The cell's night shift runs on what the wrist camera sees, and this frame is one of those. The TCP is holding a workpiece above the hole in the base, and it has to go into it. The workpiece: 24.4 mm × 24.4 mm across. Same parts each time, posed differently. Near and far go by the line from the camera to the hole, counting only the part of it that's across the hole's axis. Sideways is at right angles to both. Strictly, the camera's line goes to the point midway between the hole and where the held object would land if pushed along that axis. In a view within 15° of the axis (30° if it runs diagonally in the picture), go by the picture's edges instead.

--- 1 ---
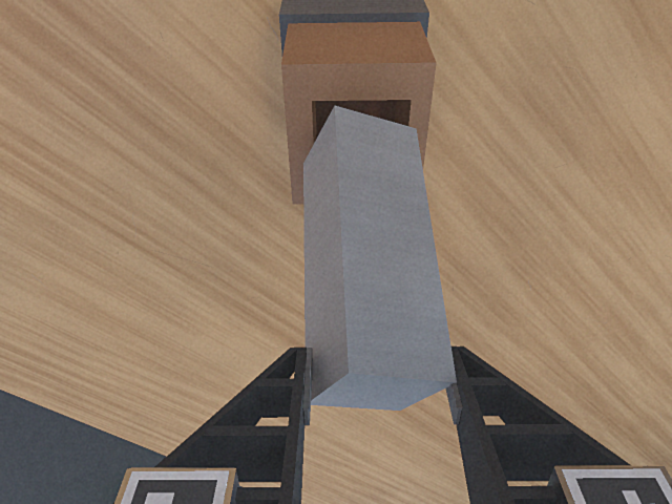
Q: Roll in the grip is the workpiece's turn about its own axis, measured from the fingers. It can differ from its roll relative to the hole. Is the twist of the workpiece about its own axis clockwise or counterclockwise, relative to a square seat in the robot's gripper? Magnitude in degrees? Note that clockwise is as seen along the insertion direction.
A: 23.0° clockwise
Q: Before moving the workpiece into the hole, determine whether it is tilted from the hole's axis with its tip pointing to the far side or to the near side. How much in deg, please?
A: 17.8° to the near side
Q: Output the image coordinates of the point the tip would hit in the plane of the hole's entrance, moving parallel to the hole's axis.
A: (357, 137)

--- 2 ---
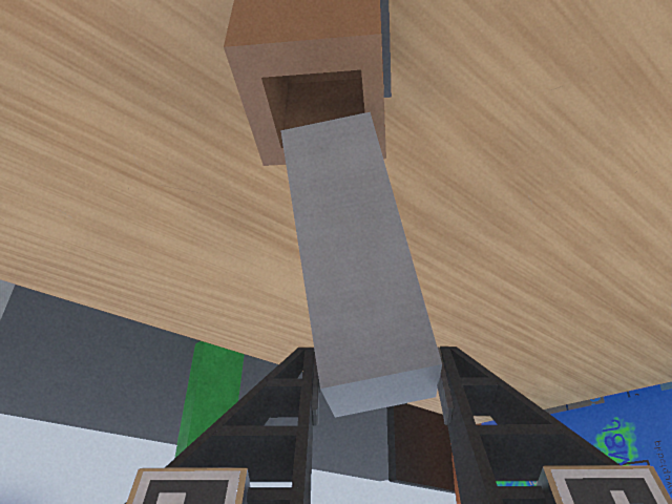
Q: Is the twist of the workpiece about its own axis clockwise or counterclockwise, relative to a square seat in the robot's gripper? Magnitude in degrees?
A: 6.2° counterclockwise
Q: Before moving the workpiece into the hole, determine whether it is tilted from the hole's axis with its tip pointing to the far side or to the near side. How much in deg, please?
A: 0.4° to the near side
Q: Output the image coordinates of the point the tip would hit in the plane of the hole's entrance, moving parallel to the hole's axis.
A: (332, 120)

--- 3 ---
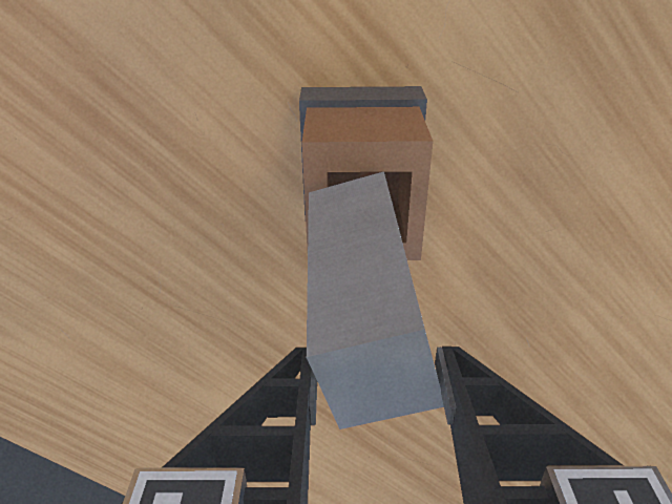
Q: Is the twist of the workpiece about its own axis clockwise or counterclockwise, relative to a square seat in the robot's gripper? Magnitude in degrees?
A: 15.7° counterclockwise
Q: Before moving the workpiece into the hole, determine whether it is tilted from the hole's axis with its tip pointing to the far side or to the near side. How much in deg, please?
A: 0.2° to the near side
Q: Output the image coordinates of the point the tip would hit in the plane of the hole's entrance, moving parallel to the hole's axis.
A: (355, 202)

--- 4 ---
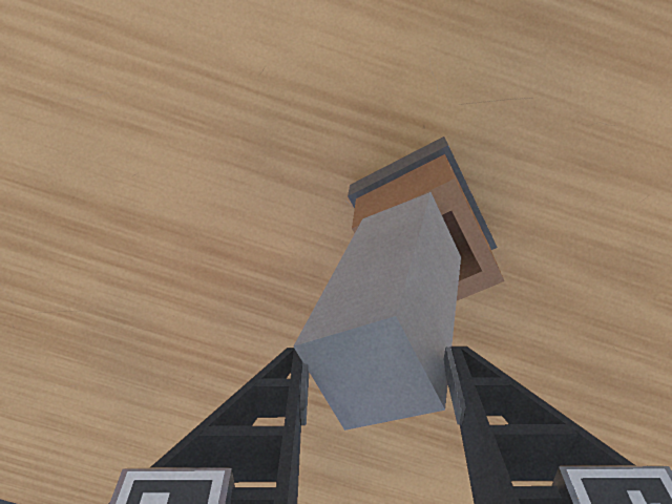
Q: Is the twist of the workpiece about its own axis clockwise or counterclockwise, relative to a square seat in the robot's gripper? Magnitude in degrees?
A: 27.6° counterclockwise
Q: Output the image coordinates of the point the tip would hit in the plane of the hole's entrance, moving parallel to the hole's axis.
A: (408, 215)

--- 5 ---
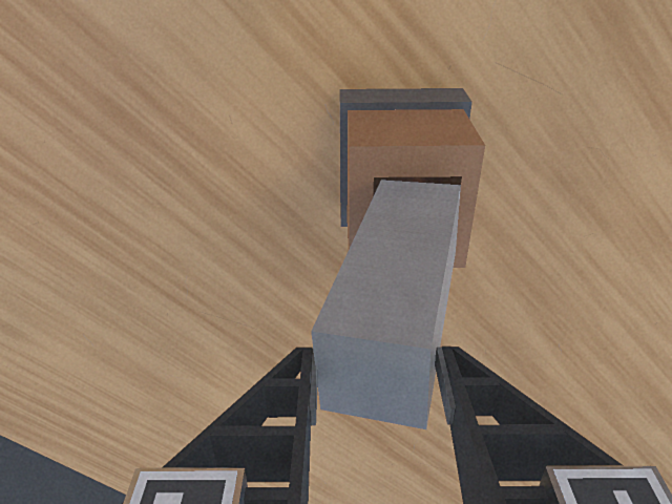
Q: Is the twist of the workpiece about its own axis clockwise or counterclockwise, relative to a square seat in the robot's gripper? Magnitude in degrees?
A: 3.3° counterclockwise
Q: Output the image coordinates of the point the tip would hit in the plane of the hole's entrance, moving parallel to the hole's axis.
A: (417, 210)

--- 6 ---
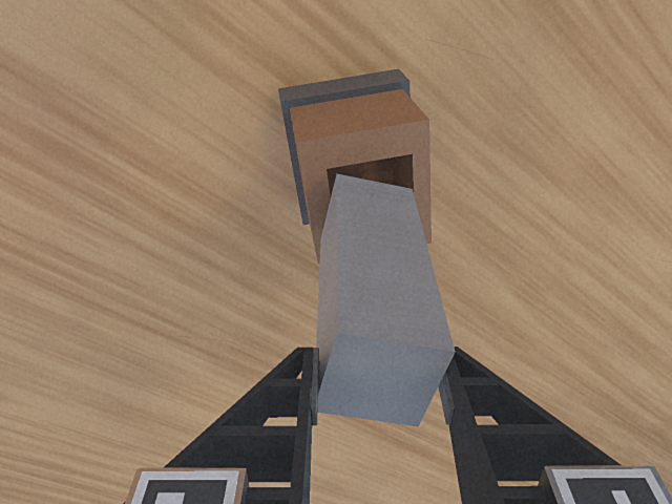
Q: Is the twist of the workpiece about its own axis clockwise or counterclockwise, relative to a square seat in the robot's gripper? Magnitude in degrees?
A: 13.0° clockwise
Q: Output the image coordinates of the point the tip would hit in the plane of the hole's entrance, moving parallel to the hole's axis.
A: (362, 207)

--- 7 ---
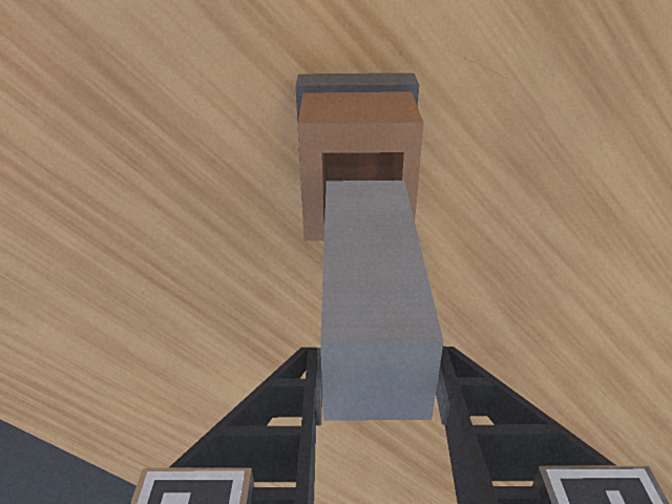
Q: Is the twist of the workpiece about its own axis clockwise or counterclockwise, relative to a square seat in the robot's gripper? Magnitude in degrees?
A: 0.0°
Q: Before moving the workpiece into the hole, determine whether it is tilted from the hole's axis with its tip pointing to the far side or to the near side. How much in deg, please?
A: 0.0°
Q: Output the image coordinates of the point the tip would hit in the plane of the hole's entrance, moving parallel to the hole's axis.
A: (362, 189)

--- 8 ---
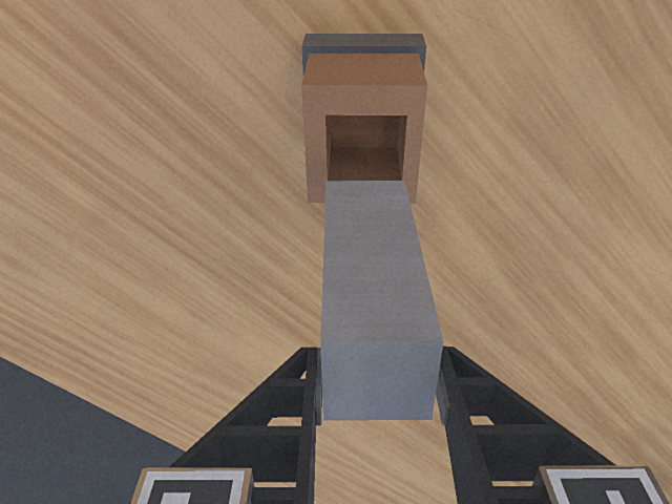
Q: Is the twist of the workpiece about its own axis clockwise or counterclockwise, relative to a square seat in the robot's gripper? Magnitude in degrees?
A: 0.0°
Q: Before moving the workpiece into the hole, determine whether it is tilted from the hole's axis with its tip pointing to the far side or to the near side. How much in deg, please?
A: 4.0° to the far side
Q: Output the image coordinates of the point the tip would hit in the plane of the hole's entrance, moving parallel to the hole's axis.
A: (364, 172)
